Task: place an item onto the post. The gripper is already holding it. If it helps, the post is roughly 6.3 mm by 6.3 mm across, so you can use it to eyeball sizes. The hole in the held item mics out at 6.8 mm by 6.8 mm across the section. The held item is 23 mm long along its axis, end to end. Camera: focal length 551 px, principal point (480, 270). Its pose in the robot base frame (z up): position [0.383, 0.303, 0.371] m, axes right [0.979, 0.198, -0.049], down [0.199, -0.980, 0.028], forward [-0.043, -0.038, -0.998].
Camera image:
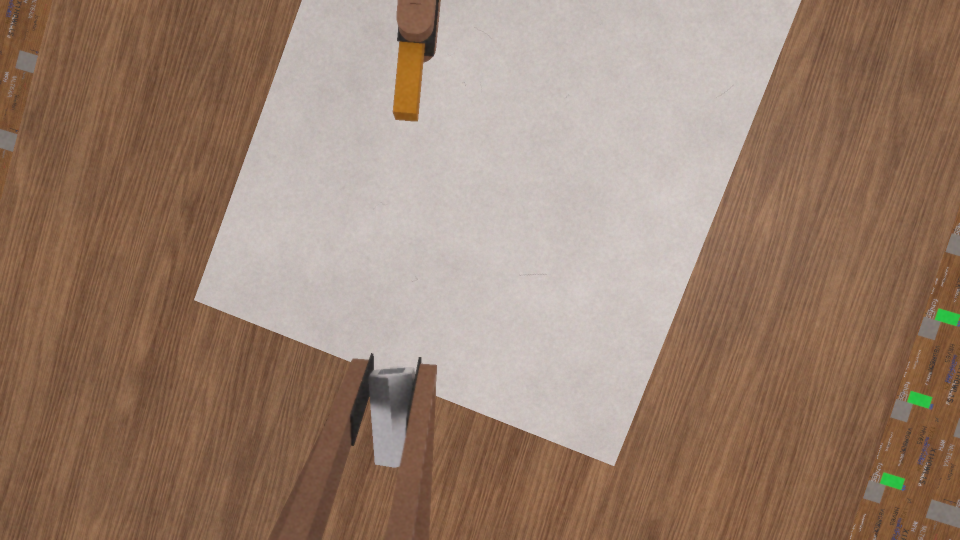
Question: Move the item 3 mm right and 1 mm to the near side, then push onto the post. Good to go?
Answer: Not yet. That move goes the wrong way. Swing the item's back end 9° left and 5° to the near side, pivoting on its leading end. Shift the item 3 mm left and 1 mm to the near side. Then push it straight on.
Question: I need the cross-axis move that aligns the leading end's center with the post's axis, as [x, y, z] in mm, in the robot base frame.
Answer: [-2.3, -0.1, 1.6]
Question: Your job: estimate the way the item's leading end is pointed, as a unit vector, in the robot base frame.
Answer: [-0.27, 0.96, 0.01]
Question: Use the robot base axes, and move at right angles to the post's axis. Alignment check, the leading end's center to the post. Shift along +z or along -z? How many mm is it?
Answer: 2 mm +z
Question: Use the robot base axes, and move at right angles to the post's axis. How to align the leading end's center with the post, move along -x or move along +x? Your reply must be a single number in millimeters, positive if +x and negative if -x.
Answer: -2
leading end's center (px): (391, 371)
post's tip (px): (405, 116)
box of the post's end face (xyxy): [392, 111, 418, 121]
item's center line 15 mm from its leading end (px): (395, 427)
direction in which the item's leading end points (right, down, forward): [-0.07, -1.00, -0.03]
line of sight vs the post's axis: 70°
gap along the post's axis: 69 mm
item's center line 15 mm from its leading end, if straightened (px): (386, 428)
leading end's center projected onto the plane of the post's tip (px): (414, 119)
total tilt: 11°
